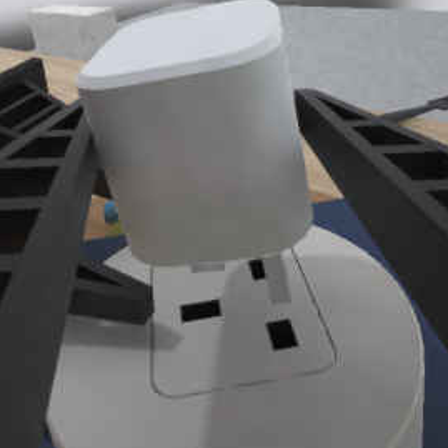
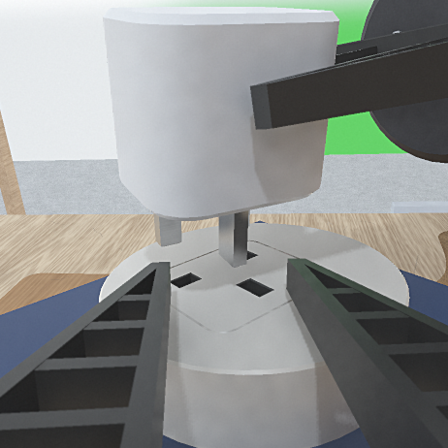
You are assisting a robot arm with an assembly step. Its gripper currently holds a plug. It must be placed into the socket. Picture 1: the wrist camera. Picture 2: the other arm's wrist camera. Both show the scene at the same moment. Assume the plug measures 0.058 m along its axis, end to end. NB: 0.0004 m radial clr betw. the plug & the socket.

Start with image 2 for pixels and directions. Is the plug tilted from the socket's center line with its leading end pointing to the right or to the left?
Left

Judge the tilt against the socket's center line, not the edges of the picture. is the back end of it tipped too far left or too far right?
right

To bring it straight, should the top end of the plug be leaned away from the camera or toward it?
Lean it 4 degrees away from the camera.

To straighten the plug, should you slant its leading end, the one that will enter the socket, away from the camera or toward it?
toward

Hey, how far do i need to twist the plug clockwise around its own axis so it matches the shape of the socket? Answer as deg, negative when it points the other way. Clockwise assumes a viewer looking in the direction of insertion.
-12

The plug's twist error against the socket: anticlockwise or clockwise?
The twist error is clockwise.

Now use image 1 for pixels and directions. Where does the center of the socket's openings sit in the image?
(231, 305)

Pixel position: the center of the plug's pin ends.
(240, 264)

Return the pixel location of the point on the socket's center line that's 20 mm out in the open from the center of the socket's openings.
(222, 235)

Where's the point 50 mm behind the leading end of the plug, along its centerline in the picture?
(192, 69)

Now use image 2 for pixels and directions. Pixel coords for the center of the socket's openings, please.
(236, 278)

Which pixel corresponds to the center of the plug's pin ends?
(219, 248)

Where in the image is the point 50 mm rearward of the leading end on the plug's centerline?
(219, 51)

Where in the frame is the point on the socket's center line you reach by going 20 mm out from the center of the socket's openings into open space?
(233, 211)

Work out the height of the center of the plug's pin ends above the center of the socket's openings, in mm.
9.0 mm

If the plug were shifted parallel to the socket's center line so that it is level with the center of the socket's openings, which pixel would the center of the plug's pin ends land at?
(220, 277)

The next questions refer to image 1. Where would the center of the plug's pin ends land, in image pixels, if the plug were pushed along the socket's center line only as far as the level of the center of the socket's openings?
(243, 294)

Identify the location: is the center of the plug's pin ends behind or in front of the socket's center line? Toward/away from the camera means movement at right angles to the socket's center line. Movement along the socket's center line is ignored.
Behind
